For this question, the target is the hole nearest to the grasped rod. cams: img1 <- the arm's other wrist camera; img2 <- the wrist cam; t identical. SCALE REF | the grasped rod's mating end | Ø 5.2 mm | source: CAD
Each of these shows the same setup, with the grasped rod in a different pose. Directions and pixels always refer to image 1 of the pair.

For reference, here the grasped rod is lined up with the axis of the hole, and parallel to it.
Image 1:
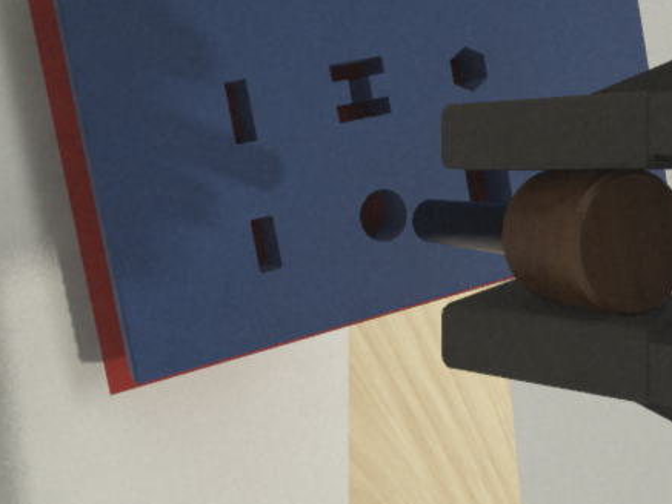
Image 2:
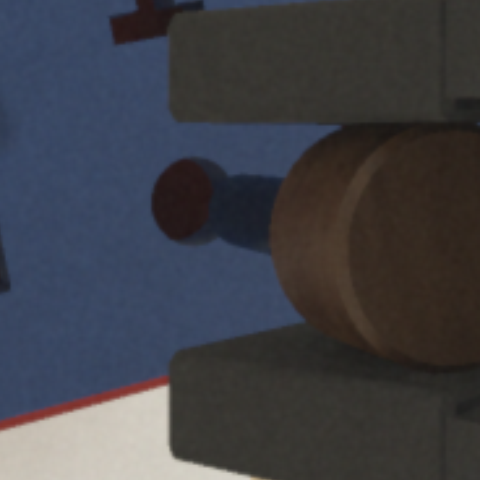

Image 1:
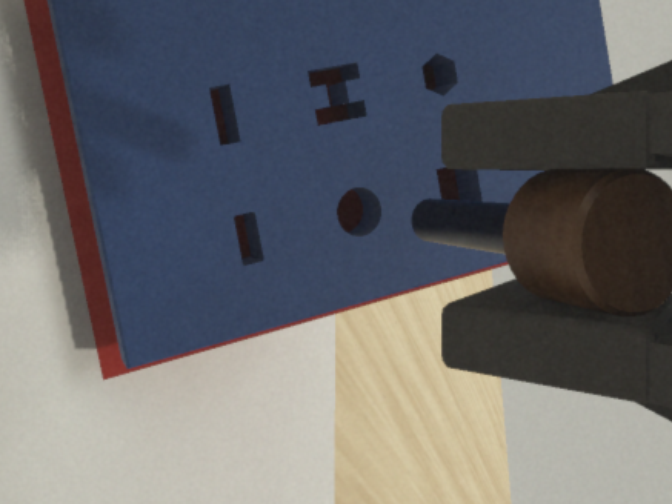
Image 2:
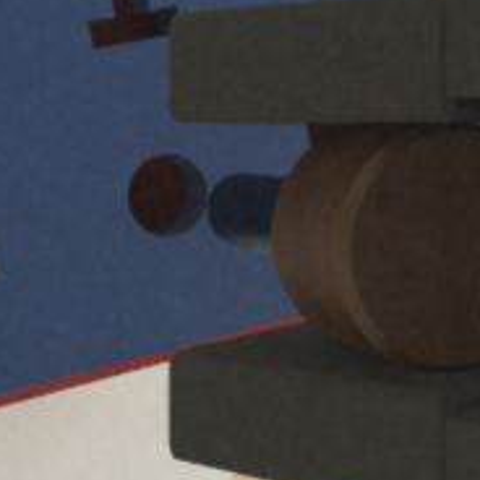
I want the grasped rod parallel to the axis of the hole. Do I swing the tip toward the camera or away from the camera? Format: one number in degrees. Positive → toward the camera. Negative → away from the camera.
0
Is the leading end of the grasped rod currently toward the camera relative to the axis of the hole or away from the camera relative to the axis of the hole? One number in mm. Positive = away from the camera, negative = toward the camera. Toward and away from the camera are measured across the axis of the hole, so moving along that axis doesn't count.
0.0
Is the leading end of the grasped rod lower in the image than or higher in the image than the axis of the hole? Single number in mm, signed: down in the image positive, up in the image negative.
0.1
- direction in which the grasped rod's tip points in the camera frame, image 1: [-0.28, 0.00, 0.96]

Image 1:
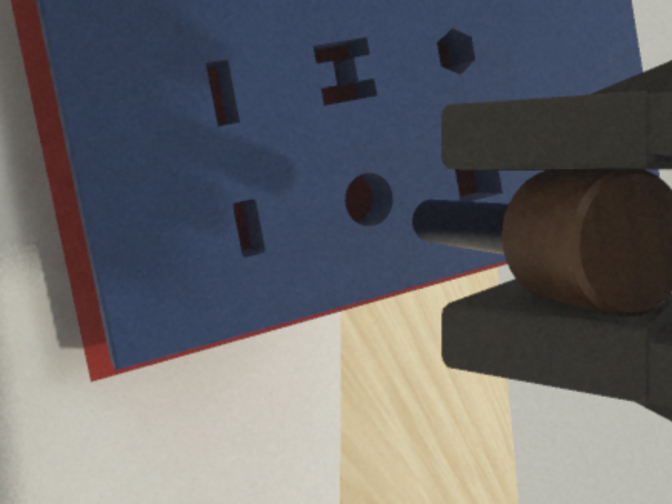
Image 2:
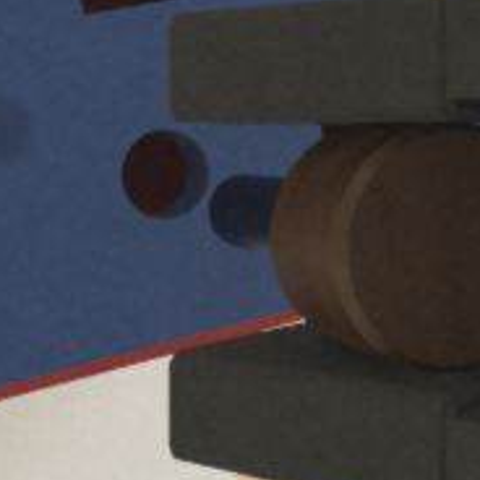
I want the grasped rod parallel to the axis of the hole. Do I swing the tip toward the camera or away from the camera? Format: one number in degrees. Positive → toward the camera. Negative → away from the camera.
0
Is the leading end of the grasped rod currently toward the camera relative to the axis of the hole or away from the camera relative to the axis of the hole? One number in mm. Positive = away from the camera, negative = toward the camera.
2.8
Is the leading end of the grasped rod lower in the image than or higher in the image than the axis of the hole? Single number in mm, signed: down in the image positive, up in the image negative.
2.0
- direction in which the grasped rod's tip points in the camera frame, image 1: [-0.28, 0.00, 0.96]

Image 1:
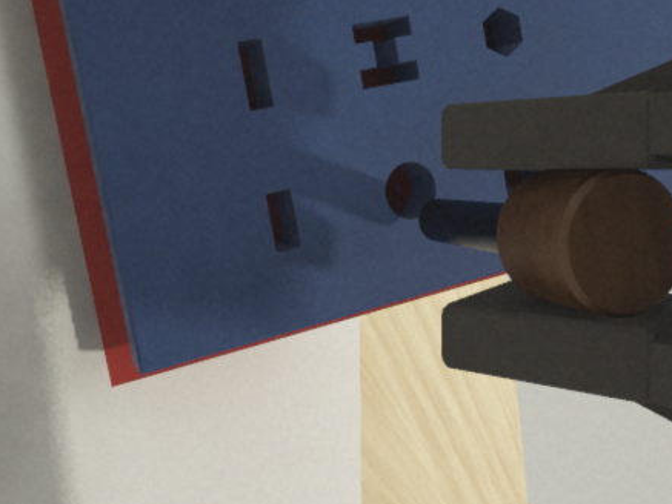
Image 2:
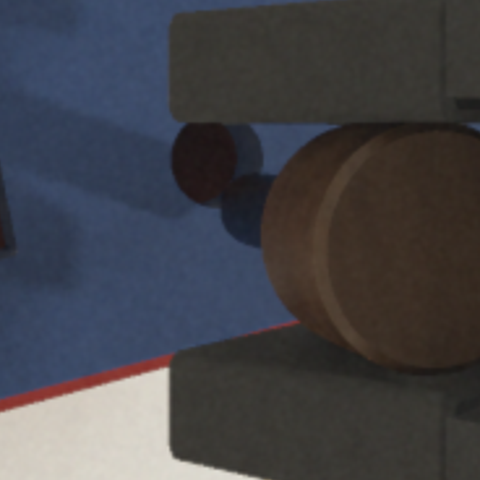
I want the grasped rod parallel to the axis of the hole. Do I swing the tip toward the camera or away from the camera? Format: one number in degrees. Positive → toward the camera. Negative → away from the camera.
4
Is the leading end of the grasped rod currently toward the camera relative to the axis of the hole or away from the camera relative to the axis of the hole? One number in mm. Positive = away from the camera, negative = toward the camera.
1.9
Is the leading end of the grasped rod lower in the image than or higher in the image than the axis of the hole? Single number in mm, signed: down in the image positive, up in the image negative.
3.3
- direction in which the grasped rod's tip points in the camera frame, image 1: [-0.21, 0.00, 0.98]

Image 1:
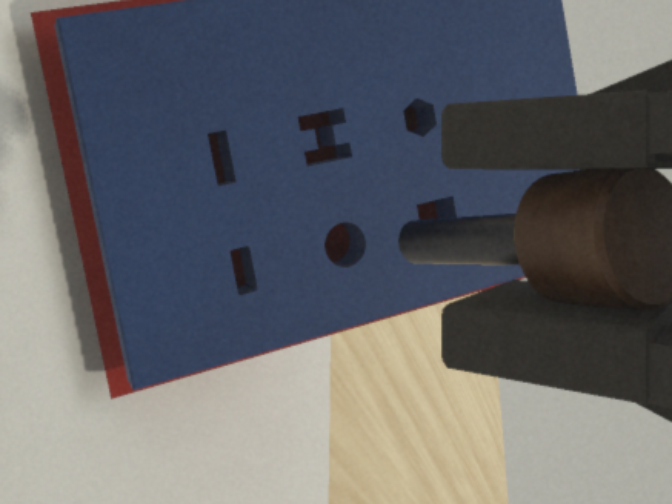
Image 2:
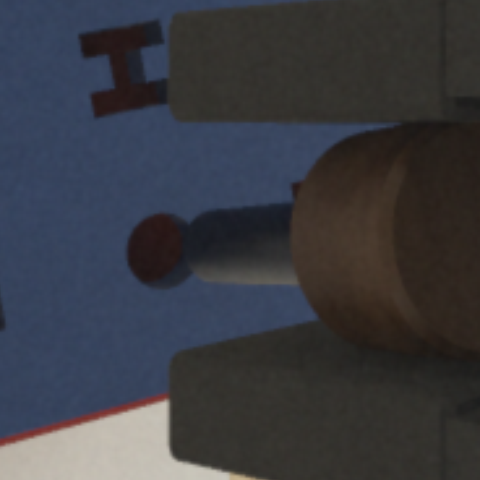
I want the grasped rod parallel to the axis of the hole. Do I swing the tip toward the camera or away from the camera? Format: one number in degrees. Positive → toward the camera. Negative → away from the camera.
-7
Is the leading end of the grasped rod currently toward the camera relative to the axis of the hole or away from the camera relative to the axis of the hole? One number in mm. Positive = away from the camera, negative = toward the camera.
-4.5
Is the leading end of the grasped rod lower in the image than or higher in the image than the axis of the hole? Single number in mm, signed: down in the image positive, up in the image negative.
-2.2
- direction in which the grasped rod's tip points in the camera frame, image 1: [-0.41, 0.10, 0.91]

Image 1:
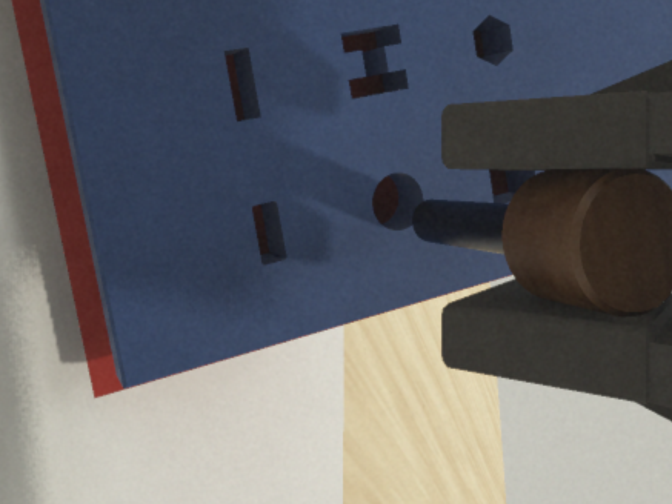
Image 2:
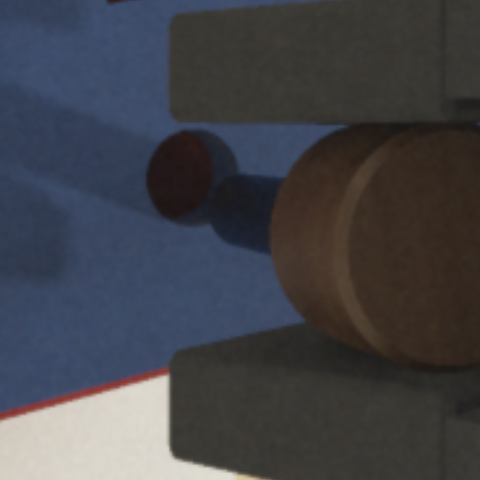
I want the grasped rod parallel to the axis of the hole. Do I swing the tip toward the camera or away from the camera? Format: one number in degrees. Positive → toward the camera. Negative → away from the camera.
1
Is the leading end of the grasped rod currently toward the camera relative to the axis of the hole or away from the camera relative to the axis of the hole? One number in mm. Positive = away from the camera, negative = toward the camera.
3.0
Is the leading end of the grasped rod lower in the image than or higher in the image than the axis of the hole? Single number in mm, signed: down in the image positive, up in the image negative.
1.7
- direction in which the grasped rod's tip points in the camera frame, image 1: [-0.28, 0.00, 0.96]
